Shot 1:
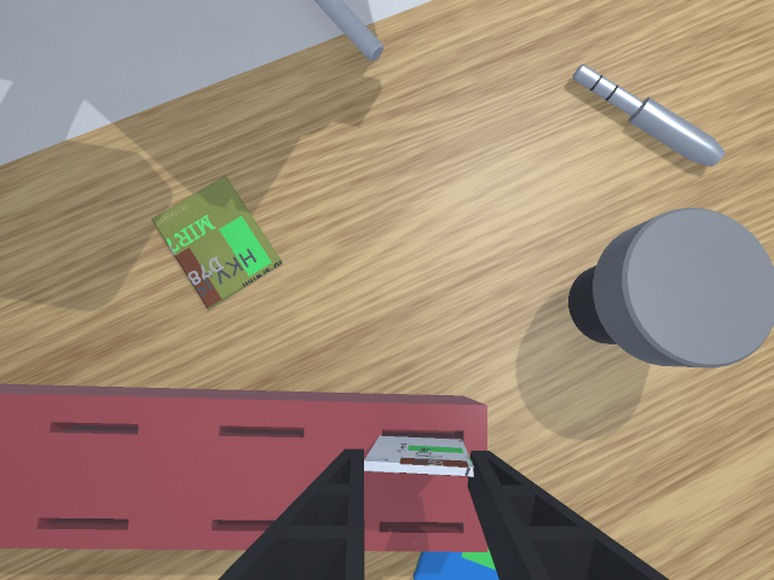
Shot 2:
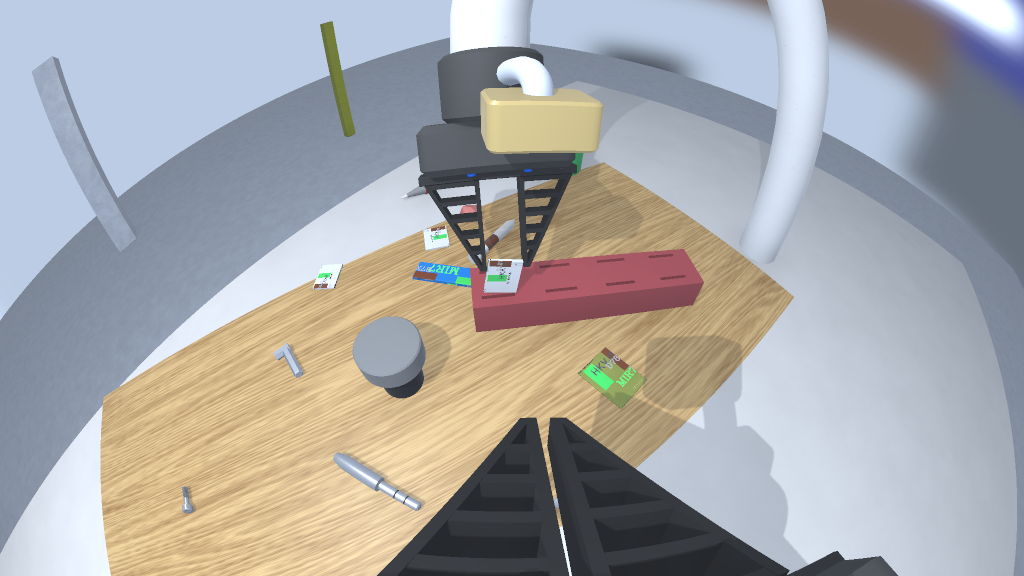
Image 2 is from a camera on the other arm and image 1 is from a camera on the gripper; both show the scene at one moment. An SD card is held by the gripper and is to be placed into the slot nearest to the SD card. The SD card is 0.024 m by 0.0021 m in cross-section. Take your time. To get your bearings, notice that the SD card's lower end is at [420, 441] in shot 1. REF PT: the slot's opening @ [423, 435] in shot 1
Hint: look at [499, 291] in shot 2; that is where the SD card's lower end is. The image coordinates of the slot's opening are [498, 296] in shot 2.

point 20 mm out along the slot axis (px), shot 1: [435, 450]
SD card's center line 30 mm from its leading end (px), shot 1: [418, 466]
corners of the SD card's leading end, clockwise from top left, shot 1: [379, 435], [461, 439], [461, 446], [379, 443]
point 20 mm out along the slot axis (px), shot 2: [497, 277]
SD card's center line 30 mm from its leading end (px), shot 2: [505, 262]
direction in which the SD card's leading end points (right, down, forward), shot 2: [-0.15, 0.68, 0.72]
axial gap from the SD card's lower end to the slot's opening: 3 mm
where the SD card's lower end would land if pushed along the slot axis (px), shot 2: [500, 294]
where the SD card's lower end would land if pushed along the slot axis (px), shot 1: [418, 438]
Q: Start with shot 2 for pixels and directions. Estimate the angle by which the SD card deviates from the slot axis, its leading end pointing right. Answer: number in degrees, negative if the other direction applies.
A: -9
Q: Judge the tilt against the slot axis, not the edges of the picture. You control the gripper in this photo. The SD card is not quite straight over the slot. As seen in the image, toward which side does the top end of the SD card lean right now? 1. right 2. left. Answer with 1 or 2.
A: 1
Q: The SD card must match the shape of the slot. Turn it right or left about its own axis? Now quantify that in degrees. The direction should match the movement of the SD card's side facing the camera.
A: 0°
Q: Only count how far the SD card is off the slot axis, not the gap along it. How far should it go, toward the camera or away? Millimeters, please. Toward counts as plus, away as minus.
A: +1 mm
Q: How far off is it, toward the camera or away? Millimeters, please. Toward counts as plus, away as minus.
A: -1 mm
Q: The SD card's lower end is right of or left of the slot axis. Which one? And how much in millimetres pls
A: right, 1 mm
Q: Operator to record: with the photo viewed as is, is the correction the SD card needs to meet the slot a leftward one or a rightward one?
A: Leftward
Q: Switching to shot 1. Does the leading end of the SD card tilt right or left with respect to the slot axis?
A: right
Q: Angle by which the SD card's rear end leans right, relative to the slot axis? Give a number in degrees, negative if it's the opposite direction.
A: -9
